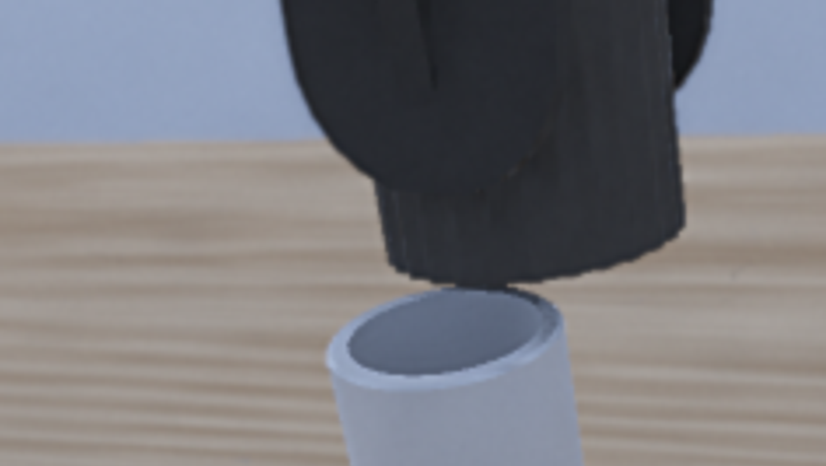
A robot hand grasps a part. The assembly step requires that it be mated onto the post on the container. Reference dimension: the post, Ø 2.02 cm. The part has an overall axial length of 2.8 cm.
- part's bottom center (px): [536, 235]
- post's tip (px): [444, 331]
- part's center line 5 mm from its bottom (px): [529, 180]
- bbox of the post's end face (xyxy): [331, 285, 558, 384]
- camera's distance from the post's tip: 12.2 cm
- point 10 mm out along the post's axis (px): [424, 219]
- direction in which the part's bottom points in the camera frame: [0.12, 0.90, 0.42]
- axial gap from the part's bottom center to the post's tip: 3.9 mm
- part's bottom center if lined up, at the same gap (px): [437, 288]
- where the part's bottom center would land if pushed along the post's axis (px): [542, 276]
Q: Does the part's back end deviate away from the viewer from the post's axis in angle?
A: yes
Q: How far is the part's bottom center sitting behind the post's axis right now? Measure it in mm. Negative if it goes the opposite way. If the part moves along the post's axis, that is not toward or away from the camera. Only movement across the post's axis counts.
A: 8.8
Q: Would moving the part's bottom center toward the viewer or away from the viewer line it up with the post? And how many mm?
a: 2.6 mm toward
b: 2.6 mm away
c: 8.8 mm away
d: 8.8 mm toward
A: d
